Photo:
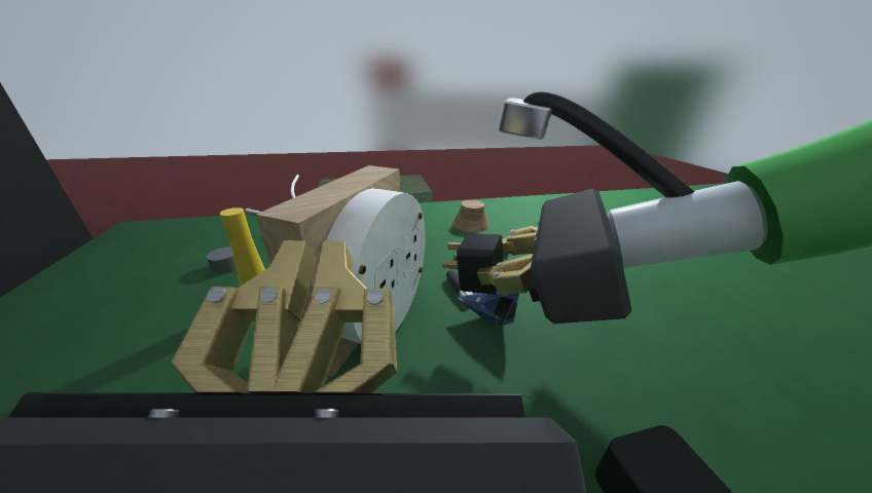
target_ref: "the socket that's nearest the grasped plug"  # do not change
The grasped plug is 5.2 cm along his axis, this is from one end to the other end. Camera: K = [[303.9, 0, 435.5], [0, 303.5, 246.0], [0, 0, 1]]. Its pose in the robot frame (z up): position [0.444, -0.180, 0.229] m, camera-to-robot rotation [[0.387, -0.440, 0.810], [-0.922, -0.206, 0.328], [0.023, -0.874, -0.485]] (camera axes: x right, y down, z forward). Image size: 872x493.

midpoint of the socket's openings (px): [411, 252]
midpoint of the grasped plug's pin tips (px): [445, 260]
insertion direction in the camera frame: [-0.94, -0.19, 0.29]
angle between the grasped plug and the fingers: 16°
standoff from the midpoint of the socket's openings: 34.7 mm
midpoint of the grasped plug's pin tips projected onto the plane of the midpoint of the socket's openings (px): [413, 253]
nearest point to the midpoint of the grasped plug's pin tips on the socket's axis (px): [444, 259]
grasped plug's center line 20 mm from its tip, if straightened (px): [465, 264]
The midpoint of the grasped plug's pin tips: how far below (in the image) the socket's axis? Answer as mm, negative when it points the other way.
0.4
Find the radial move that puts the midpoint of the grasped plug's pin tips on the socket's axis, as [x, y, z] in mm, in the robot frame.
[-4.8, -0.2, 3.6]
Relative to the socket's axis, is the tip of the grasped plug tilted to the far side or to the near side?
far side
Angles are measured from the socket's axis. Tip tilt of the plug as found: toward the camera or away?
As found, the tip is tilted 5° away from the camera.
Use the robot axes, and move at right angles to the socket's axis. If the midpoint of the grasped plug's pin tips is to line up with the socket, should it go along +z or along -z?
+z
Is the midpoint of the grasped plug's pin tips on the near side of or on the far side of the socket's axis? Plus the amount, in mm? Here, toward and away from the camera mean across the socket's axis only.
Hard to tell from this view: probably between 1.0 mm to the near side and 11.0 mm to the far side. I'd look again from closer, or from another side.
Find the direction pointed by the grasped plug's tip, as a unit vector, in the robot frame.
[-0.04, 0.99, -0.15]
